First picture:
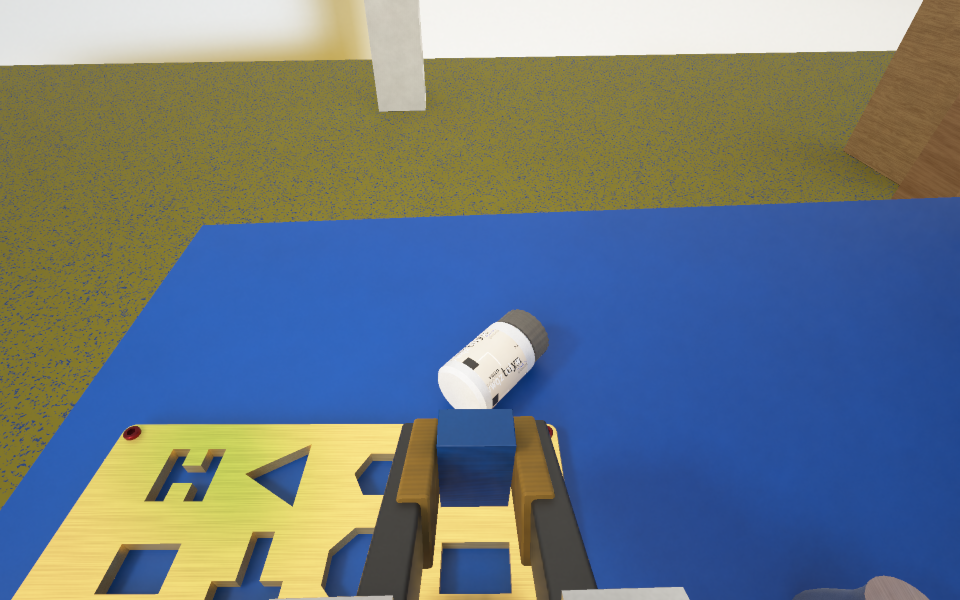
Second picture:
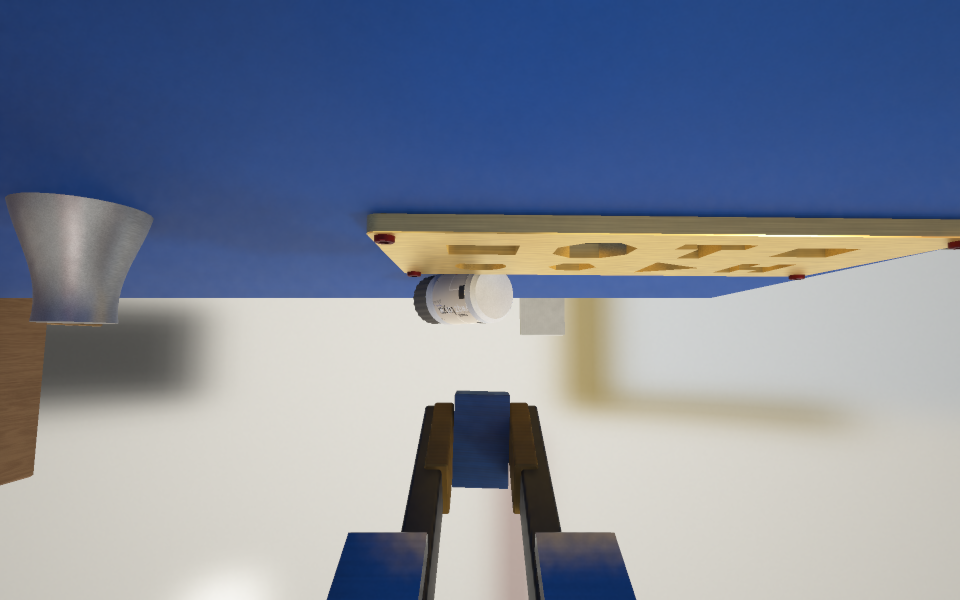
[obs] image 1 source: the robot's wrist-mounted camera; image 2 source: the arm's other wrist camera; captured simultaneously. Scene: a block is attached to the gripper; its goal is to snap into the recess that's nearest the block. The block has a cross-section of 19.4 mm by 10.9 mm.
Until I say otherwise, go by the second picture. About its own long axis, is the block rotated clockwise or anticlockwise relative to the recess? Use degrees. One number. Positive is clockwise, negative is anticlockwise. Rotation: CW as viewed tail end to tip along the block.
-1.2
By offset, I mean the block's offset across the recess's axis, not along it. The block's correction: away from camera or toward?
Toward the camera.
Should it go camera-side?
Yes.
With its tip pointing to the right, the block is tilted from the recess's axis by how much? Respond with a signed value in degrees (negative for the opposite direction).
1.3
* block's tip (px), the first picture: (474,488)
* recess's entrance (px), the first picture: (475,567)
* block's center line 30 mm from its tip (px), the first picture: (476,430)
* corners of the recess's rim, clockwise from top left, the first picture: (441,542), (509,542), (512,593), (438,593)
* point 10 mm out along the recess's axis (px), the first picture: (475,556)
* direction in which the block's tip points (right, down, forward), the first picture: [-0.03, 0.76, 0.65]
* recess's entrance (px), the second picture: (482,250)
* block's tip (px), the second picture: (482,392)
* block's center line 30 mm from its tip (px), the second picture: (480,478)
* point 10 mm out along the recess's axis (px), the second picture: (482,277)
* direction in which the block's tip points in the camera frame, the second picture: [0.03, -1.00, 0.09]
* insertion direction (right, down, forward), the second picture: [0.01, -1.00, 0.09]
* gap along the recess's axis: 51.6 mm
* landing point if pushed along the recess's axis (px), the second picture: (483,251)
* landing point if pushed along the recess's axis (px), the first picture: (474,557)
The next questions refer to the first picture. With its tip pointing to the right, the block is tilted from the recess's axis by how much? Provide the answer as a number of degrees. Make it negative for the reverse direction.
-1.3
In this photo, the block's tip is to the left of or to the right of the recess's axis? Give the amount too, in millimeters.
left, 0.3 mm
